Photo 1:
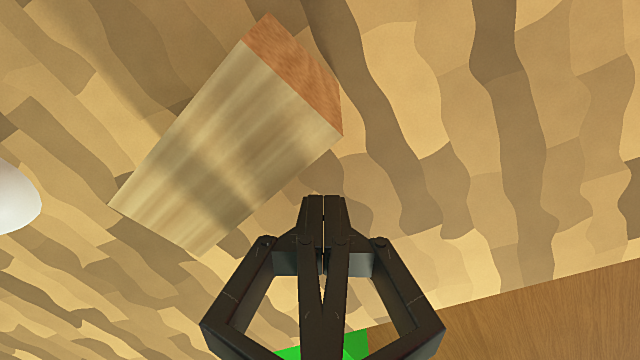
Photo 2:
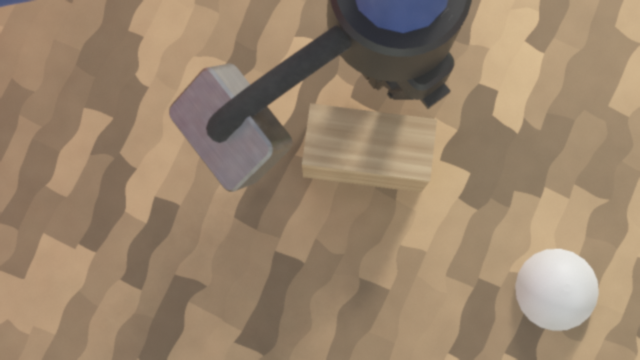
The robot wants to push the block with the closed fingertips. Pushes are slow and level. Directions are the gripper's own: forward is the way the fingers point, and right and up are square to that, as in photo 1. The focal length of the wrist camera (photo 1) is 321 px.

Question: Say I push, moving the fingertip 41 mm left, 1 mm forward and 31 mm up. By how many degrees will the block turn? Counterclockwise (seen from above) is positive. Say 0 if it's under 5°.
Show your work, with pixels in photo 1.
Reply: The push goes from (323, 208) to (226, 150).
In photo 1, it goes mostly left.
The center of mass is at (232, 139).
The push's line passes below the center of mass.
Pushing left, below the center of mass, turns it clockwise.
Answer: -45

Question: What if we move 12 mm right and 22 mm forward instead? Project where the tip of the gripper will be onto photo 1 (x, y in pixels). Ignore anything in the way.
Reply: (347, 181)

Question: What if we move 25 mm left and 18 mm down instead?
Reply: (273, 234)

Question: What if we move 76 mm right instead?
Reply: (486, 211)

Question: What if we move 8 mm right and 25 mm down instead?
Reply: (339, 244)

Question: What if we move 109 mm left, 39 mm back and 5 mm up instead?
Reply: (28, 265)
